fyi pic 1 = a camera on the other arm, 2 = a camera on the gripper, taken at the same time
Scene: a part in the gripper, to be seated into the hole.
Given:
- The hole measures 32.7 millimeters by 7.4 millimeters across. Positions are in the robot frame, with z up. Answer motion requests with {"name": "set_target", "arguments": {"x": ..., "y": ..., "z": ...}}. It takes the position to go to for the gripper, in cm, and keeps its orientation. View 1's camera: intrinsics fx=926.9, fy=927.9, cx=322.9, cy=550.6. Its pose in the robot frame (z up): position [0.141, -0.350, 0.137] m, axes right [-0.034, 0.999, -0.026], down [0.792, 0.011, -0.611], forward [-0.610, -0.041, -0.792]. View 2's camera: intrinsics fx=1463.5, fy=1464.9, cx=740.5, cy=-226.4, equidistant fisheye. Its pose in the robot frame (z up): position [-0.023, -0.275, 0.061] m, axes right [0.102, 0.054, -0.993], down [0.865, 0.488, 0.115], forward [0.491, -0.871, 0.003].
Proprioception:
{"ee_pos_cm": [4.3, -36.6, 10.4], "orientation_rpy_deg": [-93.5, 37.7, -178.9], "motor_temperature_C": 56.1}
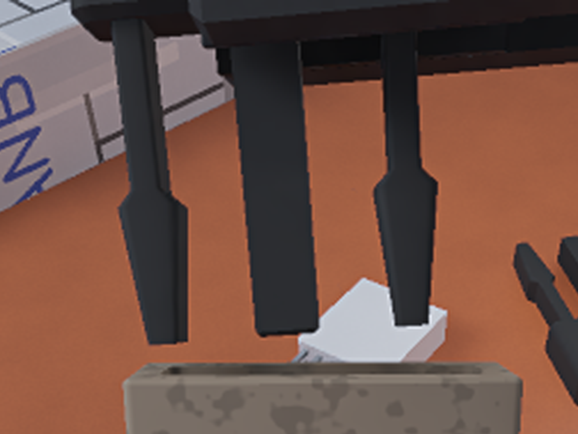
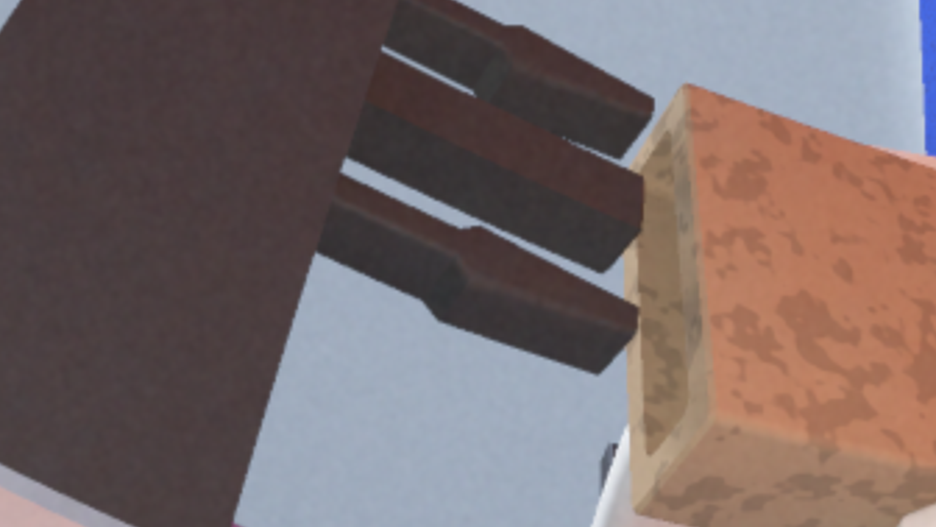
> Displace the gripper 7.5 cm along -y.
{"name": "set_target", "arguments": {"x": 4.3, "y": -44.1, "z": 10.4}}
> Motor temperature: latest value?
56.1 C
